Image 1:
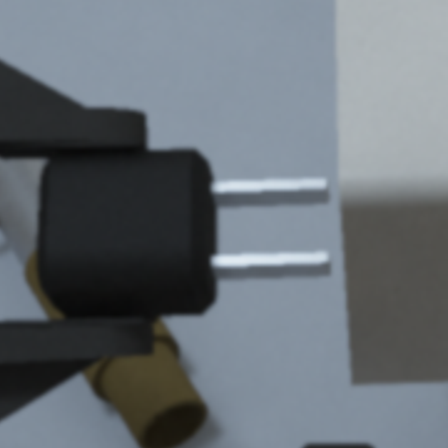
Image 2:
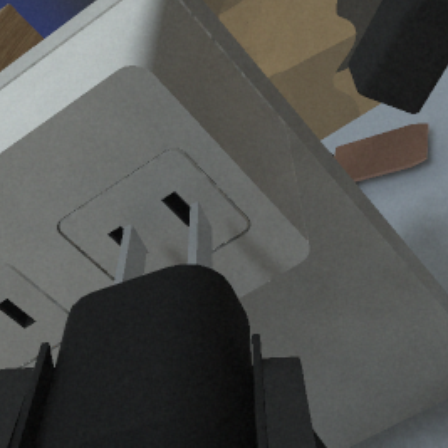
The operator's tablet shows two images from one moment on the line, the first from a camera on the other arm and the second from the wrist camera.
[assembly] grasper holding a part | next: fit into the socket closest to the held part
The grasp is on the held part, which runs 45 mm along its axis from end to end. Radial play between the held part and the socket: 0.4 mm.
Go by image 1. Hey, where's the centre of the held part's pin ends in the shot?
(329, 227)

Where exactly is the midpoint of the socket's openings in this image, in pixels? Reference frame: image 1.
(344, 210)

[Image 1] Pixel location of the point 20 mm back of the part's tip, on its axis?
(204, 232)

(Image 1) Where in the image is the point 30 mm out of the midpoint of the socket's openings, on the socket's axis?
(159, 216)

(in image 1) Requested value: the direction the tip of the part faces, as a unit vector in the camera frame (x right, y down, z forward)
[1.00, -0.03, 0.00]

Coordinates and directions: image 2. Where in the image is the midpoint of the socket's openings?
(154, 226)

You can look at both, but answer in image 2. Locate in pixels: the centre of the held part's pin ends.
(168, 225)

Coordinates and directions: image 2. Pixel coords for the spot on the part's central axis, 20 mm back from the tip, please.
(159, 320)

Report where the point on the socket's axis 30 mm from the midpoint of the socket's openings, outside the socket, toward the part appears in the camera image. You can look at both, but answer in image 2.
(136, 378)

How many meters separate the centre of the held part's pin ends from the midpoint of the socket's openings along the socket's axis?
0.0025 m

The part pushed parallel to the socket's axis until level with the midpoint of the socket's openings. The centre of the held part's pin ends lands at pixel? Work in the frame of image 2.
(169, 216)

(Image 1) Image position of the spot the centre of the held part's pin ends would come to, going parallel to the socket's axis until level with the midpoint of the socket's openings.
(344, 227)

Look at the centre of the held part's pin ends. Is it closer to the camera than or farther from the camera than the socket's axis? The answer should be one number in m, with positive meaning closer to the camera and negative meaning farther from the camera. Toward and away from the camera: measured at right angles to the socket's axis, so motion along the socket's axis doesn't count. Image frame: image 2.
0.0027

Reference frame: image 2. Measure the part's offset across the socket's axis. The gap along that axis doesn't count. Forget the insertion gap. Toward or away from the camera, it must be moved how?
Away from the camera

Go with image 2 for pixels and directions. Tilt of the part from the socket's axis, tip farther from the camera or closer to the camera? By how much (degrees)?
0°

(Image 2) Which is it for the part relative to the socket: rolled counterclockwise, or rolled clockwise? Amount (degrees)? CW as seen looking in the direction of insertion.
15° clockwise

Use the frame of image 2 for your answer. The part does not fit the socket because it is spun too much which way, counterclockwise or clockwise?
clockwise

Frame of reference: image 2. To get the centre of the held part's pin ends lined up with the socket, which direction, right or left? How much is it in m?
0.0025 m left

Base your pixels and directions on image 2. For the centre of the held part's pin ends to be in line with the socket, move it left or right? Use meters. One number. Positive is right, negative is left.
-0.0025

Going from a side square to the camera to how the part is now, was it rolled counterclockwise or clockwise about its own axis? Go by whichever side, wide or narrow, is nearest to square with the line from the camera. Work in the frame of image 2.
counterclockwise

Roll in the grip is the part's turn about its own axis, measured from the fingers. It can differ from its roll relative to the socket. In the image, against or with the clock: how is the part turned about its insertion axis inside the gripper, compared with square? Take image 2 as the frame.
against the clock

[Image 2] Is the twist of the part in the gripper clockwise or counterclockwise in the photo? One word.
counterclockwise
